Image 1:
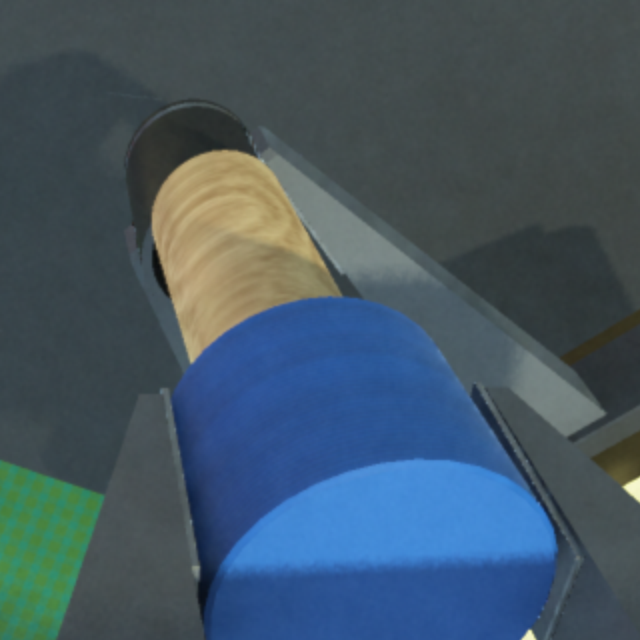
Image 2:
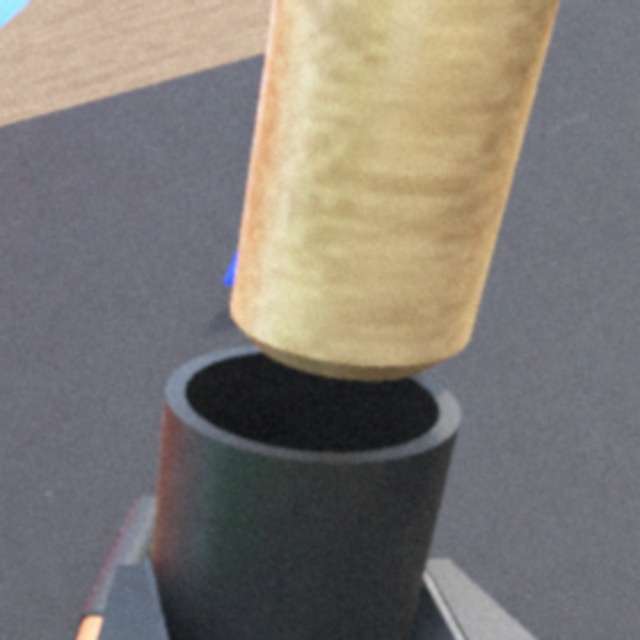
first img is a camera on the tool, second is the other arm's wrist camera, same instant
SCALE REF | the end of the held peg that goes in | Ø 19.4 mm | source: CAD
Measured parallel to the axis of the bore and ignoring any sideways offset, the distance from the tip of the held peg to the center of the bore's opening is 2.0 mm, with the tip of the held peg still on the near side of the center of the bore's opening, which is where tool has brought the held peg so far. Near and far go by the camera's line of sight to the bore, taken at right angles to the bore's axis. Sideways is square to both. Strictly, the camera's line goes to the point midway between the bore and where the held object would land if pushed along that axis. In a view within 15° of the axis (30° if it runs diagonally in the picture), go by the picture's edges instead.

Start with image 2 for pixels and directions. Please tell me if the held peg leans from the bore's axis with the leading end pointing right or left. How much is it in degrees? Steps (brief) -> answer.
Leading end at [343, 342]
20 mm back along its center line: [396, 80]
If it were straight, that would be at [387, 79]
The difference has a component of 8.9 px right
At about 13.97 px/mm, that's 8.9 / 13.97 = 0.6 mm
Its back end leans asin(0.6 / 20) = 2° that way, so its leading end points left
Answer: 2 degrees left

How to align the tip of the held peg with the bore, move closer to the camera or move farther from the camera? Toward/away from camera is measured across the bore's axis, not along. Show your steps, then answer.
Image 2: leading end at [343, 342], bore at [310, 397]
Image 1: leading end at [215, 211], bore at [217, 255]
Let g be the gap along the axis, d the offset away from image 2's camera, and s the offset to the right in image 2
s ≈ 1.9 mm
In image 2 it looks 4.7 mm out along the axis: 0.92 g + 0.38 d = 4.7
In image 1 it looks -6.0 mm out along the axis: 0.46 g - 0.89 d - 0.03 s = -6.0
Solving: g = 1.9 mm, d = 7.7 mm
Answer: Closer

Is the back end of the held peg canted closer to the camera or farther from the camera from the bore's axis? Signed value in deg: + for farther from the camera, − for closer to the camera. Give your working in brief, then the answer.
If it were straight, the held peg would be seen about 70° from end-on
It's seen about 69° from end-on
Its back end leans 70 - 69 = 1° closer to the camera, so its leading end points farther from the camera
Answer: -1

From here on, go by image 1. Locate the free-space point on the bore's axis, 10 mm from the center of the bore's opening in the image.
[226, 285]

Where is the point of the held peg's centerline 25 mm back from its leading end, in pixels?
[249, 291]

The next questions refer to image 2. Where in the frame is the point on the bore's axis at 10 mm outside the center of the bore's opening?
[329, 272]

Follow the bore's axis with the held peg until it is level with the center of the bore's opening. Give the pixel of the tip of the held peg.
[340, 364]

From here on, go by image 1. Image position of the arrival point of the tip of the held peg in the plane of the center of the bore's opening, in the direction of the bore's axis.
[213, 205]

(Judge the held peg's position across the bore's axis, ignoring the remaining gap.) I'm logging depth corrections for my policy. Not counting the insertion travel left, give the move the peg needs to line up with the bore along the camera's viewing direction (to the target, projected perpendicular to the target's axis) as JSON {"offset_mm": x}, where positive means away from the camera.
{"offset_mm": 7.7}

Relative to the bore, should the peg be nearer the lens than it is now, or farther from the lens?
Farther
